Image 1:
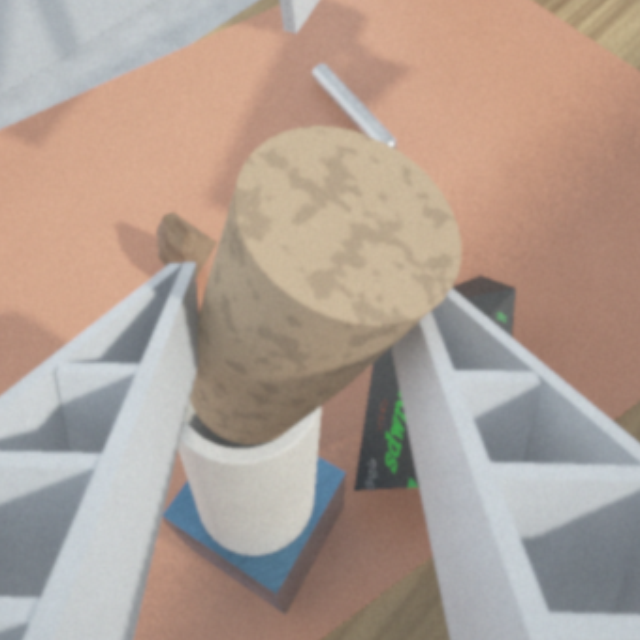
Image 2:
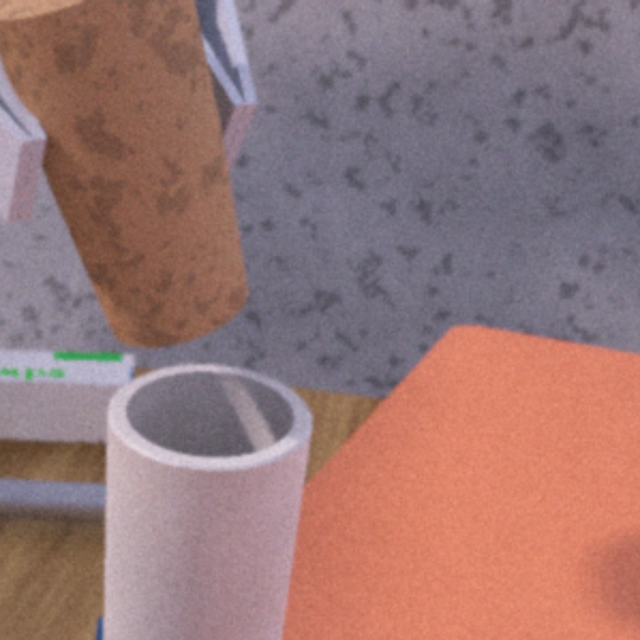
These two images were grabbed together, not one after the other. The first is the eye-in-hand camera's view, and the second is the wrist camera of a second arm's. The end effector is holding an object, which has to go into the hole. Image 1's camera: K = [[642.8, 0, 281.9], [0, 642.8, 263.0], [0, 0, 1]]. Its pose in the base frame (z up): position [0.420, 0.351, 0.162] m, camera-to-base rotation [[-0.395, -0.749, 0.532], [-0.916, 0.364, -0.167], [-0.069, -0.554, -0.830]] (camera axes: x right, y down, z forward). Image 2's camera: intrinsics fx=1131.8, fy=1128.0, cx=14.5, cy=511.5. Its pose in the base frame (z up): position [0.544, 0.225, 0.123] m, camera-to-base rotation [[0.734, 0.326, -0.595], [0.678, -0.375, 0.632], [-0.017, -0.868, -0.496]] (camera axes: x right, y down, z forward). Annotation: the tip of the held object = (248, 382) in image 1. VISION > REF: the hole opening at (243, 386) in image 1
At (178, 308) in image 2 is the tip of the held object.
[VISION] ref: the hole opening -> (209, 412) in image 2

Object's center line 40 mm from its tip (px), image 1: (338, 238)
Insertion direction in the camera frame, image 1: [0.01, 0.63, 0.77]
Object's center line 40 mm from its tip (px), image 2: (90, 10)
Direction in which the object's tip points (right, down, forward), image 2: [0.33, 0.75, 0.57]
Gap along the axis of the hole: 13.2 mm
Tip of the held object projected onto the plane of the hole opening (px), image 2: (173, 393)
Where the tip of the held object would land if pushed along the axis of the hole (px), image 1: (251, 421)

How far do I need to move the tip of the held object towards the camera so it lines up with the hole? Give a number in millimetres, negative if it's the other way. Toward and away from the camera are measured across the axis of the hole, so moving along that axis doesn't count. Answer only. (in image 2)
4.5

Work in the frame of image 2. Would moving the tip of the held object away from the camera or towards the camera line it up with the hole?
Towards

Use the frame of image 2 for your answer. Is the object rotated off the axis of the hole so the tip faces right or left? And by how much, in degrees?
Right, 17°

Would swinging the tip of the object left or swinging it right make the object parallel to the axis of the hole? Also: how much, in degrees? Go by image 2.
Left, 17°

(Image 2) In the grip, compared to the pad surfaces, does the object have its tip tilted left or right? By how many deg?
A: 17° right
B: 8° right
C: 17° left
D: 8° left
A

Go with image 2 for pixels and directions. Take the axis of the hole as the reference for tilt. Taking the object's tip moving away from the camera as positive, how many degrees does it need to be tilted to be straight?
-4°

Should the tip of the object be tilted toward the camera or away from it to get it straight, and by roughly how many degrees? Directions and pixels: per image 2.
Toward the camera, 4°

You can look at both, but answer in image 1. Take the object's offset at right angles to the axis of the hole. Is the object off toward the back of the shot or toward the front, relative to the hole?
Toward the front

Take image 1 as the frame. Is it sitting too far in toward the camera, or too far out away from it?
Too far in toward the camera
